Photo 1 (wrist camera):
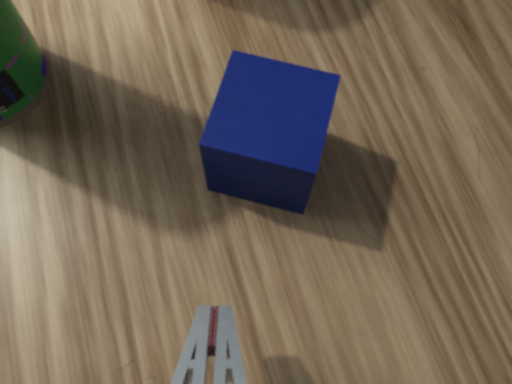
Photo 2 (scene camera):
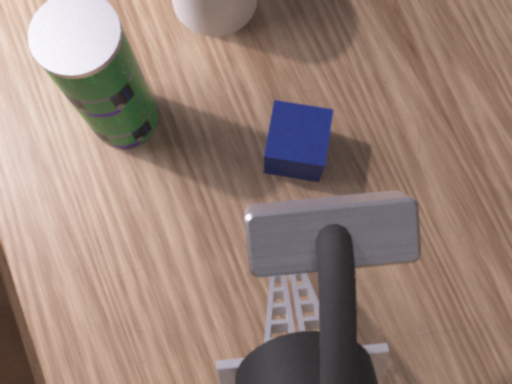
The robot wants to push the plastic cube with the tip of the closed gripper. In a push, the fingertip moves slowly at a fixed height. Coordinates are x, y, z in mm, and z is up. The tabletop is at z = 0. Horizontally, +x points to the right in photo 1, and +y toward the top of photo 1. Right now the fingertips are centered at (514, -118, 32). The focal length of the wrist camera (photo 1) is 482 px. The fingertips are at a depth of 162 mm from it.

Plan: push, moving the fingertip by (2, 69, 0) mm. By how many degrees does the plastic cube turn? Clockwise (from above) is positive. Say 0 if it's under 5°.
22
